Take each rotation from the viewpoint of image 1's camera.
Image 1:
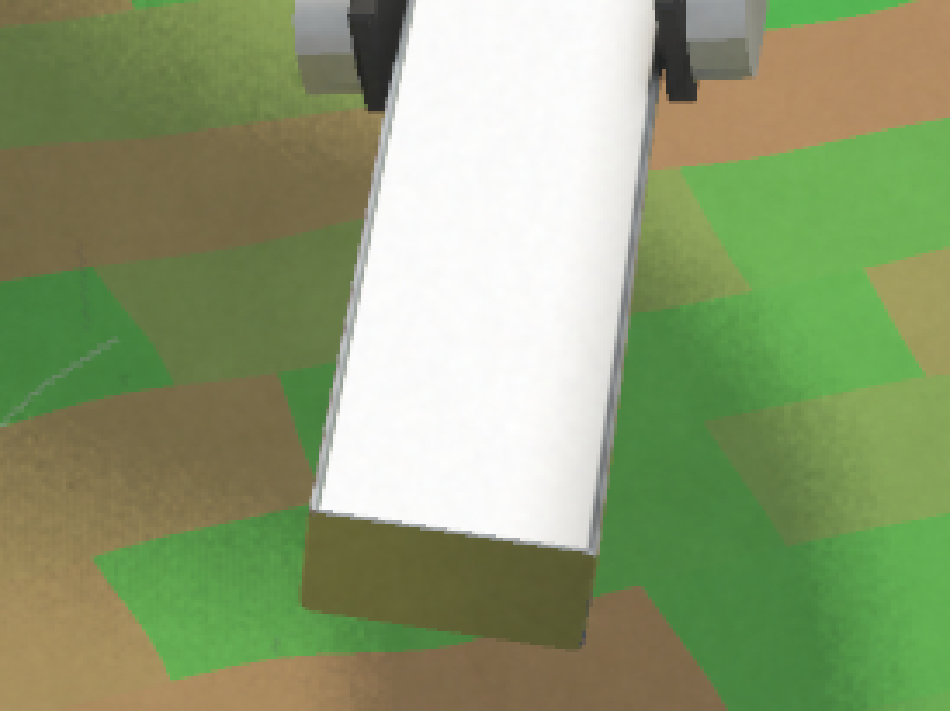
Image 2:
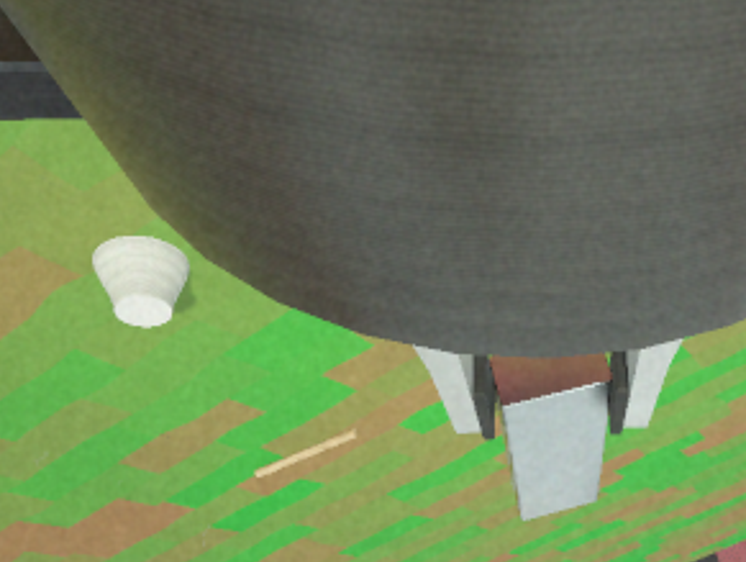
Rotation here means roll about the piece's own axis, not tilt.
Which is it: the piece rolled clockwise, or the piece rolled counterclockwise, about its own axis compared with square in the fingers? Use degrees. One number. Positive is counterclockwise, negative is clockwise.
-14
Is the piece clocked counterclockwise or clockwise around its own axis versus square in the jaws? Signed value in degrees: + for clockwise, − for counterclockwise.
14
